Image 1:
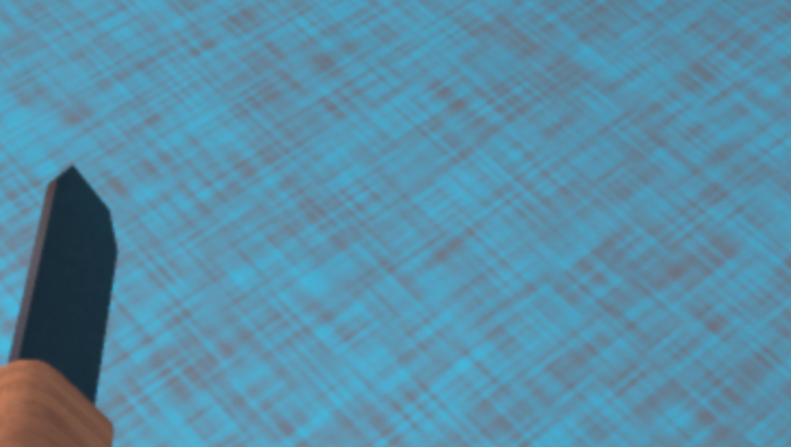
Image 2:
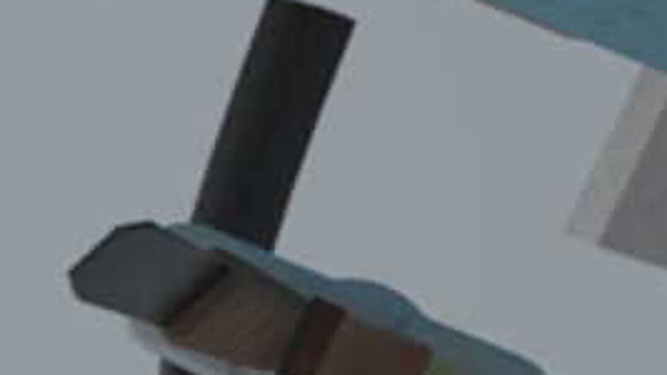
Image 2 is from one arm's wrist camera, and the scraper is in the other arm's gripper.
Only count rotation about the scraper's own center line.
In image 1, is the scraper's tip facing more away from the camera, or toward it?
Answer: away
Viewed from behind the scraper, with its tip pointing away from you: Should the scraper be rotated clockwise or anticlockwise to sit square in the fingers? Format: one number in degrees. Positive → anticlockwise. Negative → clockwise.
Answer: -25
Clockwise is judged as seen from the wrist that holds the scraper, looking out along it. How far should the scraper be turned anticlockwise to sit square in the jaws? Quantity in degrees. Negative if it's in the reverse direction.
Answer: -25
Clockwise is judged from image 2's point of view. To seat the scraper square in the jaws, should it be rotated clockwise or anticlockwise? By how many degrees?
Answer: anticlockwise, 25 degrees
